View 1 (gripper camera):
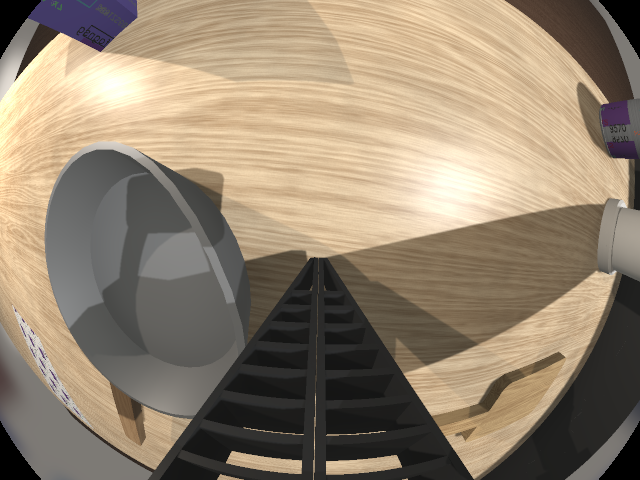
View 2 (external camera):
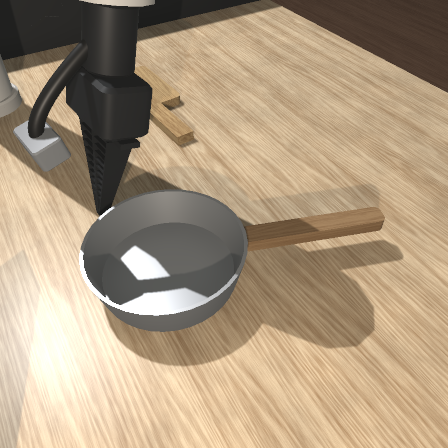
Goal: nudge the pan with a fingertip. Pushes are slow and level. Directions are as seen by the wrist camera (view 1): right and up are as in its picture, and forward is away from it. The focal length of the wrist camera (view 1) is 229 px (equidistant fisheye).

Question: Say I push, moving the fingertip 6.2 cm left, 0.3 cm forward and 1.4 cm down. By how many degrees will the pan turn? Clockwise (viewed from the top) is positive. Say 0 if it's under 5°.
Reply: 0

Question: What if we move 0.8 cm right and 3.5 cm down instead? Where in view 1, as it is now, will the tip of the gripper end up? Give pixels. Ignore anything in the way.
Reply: [336, 341]

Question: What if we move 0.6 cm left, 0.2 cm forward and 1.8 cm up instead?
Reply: [304, 228]

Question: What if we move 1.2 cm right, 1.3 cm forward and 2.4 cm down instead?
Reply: [341, 310]
